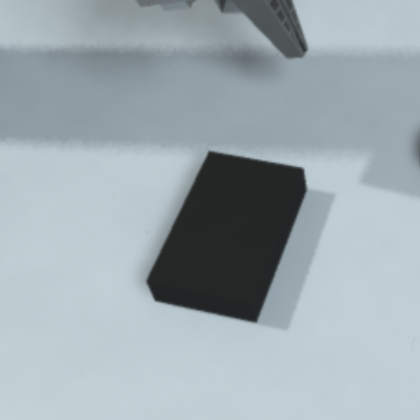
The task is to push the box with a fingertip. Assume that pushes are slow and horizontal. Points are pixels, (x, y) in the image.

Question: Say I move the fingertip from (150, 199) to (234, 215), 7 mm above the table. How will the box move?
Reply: It slides, and turns clockwise by about 20° (seen from above).
